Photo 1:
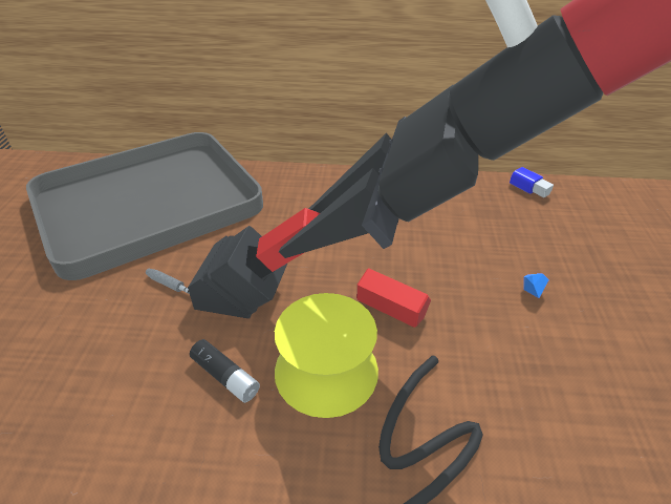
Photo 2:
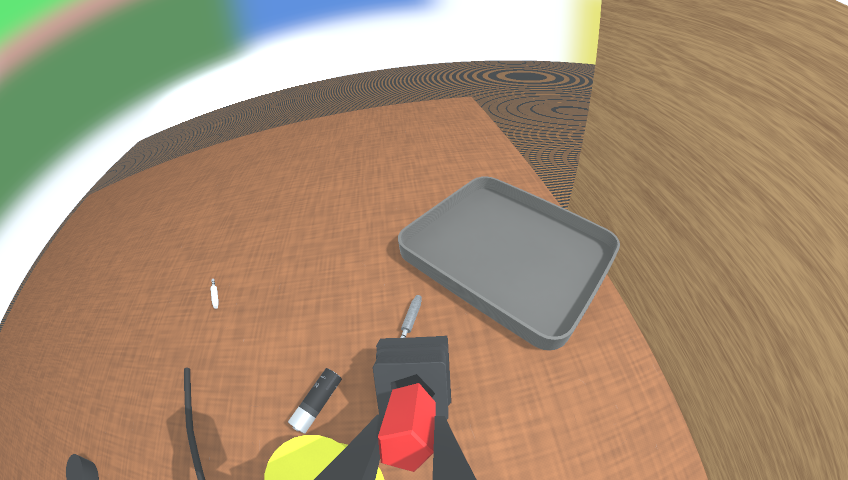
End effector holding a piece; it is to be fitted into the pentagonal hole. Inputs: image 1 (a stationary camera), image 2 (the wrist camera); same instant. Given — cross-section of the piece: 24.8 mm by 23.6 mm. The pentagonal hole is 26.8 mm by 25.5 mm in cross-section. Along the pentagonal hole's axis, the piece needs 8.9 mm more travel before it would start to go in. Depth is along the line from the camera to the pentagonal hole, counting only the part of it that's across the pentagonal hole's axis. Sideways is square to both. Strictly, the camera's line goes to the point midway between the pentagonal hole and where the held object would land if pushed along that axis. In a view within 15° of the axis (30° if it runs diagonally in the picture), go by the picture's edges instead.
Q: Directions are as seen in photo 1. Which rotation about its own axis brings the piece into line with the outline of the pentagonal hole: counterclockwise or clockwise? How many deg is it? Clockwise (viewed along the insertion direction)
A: Counterclockwise, 3°
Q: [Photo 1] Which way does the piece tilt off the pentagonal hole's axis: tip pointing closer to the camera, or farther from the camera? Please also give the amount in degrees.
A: 0°
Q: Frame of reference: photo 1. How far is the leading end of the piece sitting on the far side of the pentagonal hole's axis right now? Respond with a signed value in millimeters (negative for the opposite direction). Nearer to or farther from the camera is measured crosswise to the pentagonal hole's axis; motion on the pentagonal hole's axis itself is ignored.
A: +1.1
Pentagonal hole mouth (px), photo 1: [260, 262]
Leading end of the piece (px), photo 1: [268, 255]
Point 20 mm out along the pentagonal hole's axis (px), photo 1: [279, 250]
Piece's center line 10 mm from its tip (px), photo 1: [278, 249]
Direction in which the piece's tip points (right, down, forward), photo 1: [-0.72, 0.41, 0.57]
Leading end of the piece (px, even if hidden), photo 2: [412, 401]
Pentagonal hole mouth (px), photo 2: [411, 394]
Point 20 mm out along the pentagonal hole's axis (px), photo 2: [408, 411]
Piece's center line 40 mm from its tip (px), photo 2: [405, 442]
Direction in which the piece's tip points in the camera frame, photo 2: [0.02, 0.00, 1.00]
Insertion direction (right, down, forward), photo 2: [0.02, 0.00, 1.00]
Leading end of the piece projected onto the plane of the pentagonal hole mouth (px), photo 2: [413, 393]
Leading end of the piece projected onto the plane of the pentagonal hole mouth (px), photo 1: [260, 260]
